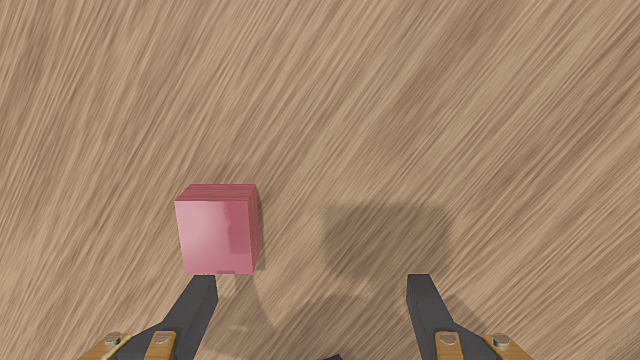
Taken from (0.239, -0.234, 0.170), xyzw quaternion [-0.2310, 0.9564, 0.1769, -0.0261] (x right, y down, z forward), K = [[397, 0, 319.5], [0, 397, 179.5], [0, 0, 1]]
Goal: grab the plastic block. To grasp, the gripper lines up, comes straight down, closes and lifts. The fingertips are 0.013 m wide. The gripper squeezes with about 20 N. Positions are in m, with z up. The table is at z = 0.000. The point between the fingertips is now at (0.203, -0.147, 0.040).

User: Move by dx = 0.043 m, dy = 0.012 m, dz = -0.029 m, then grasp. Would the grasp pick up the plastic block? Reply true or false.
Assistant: true

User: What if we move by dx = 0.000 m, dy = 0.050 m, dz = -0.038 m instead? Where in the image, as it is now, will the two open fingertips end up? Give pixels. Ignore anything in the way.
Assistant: (202, 314) and (343, 315)

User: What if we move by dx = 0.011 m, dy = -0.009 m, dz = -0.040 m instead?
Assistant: (225, 213) and (381, 212)

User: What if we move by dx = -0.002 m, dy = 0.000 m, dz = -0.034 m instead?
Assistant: (241, 247) and (398, 246)

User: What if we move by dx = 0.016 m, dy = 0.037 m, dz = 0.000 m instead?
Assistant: (149, 339) and (326, 340)

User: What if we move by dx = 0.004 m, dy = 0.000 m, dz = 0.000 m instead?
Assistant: (208, 284) and (398, 284)

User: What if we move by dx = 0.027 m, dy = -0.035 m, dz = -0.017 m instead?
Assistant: (198, 169) and (386, 167)

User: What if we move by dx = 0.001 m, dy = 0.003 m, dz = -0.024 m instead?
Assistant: (226, 260) and (391, 259)
